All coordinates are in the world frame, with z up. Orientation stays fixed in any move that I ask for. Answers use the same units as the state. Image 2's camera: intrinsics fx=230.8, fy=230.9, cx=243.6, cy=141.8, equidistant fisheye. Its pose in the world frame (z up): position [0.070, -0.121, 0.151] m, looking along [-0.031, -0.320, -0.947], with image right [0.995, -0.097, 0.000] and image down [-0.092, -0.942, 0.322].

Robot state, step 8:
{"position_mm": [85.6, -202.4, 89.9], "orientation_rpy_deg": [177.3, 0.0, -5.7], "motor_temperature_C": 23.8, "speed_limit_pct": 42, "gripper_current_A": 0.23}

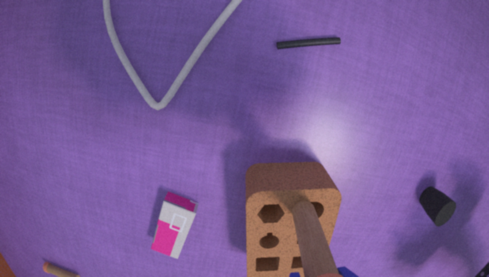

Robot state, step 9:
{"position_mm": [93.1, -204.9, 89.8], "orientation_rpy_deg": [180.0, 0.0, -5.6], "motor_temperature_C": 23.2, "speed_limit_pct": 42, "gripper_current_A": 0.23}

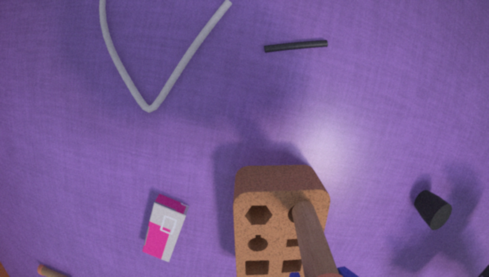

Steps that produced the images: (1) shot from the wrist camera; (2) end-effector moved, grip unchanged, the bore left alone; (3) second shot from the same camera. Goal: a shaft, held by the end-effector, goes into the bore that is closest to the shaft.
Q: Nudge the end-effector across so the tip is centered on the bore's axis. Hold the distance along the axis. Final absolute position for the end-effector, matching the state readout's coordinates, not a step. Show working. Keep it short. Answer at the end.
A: Now at [93.1, -204.9, 89.8]
Move by [-1.3, -3.4, 0.0]
x: 93.1 - 1.3 = 91.8
y: -204.9 - 3.4 = -208.3
z: 89.8 + 0.0 = 89.8
Answer: [91.8, -208.3, 89.8]
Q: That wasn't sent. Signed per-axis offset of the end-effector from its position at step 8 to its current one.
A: [7.5, -2.5, -0.1]
